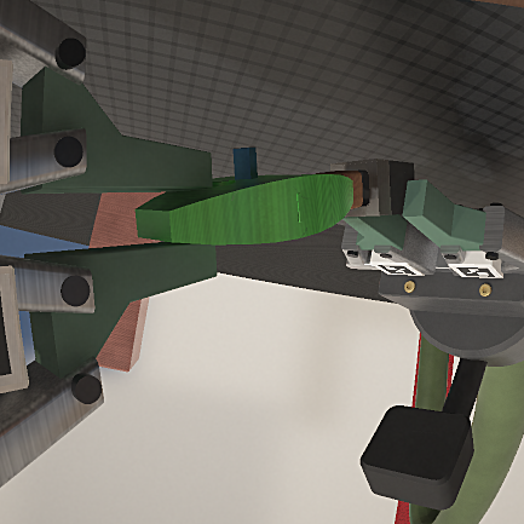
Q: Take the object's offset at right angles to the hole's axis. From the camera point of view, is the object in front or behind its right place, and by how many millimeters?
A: In front, 1.4 mm

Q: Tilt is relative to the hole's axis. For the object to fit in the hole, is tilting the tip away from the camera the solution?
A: No

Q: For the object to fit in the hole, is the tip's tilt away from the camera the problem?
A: Yes

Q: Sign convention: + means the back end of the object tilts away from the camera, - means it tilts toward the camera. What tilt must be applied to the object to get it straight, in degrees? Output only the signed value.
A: +2

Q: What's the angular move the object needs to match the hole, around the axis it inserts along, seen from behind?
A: 4 degrees counterclockwise

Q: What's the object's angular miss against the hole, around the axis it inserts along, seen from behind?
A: 4 degrees clockwise

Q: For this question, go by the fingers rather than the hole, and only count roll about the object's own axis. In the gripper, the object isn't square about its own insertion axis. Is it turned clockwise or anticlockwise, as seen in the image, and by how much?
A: clockwise, 4°

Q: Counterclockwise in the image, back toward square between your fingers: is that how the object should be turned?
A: Yes

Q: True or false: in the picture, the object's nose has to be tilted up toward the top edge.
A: False

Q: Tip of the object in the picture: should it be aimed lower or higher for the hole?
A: lower

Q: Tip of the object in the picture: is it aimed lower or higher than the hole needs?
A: higher
